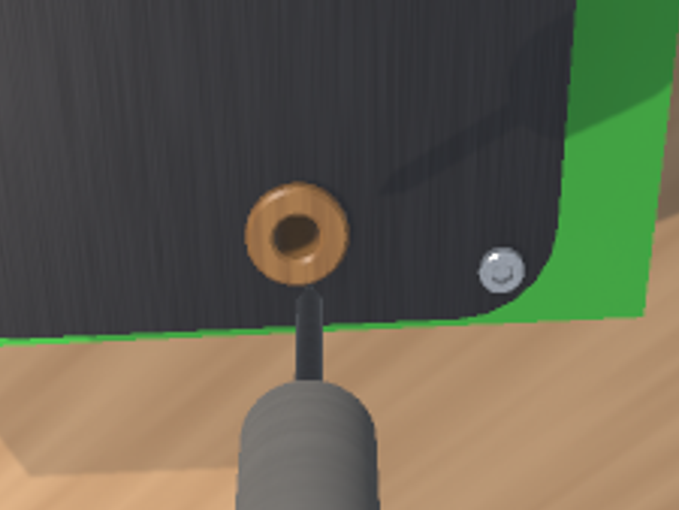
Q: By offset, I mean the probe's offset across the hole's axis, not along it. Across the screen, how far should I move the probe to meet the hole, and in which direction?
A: 0.9 mm to the left

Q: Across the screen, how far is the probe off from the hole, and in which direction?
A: 0.9 mm to the right

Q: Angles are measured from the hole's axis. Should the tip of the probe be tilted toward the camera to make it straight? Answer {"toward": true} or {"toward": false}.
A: {"toward": true}

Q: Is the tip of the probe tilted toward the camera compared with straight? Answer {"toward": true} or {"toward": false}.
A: {"toward": false}

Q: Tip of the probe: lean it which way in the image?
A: Left
